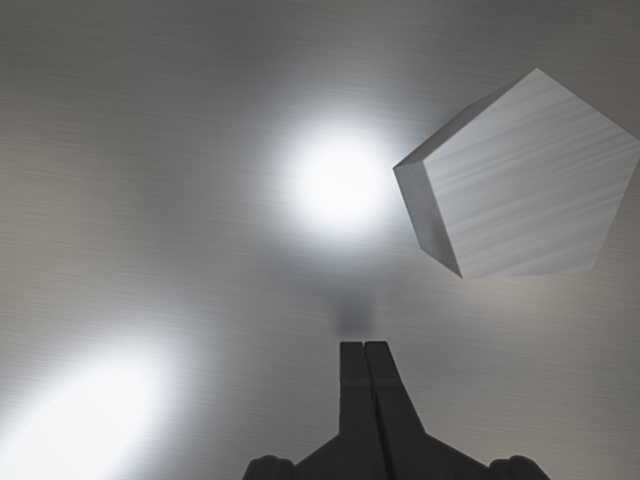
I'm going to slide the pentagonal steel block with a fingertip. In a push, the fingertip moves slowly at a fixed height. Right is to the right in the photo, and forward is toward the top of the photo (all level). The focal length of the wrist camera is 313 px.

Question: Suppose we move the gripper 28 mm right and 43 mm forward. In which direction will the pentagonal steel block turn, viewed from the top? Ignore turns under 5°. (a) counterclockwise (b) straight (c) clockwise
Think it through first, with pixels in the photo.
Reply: The push goes from (363, 363) to (464, 227).
In the photo, it goes mostly up.
The center of mass is at (491, 187).
The push's line passes through the center of mass.
Pushing up, through the center of mass, slides it with almost no turn.
Answer: b
